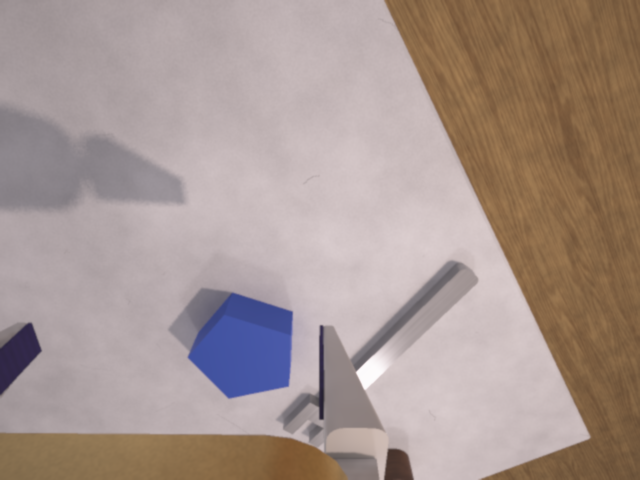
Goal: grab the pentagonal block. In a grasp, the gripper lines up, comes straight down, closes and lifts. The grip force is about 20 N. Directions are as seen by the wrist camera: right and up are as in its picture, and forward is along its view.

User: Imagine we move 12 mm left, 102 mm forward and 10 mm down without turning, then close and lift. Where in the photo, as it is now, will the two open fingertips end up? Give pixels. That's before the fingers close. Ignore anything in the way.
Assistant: (140, 312) and (298, 313)

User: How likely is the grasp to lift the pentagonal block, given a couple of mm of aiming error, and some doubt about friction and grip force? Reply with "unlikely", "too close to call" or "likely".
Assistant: likely

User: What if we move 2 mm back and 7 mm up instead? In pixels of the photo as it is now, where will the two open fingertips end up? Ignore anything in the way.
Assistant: (34, 317) and (319, 320)

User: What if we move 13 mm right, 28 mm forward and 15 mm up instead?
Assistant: (120, 282) and (352, 285)

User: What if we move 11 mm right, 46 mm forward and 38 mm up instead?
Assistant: (134, 225) and (342, 228)

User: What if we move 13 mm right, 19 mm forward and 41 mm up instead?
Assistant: (105, 214) and (352, 218)

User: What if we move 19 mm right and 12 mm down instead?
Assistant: (95, 372) and (376, 375)

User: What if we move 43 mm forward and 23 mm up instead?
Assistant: (107, 260) and (318, 262)
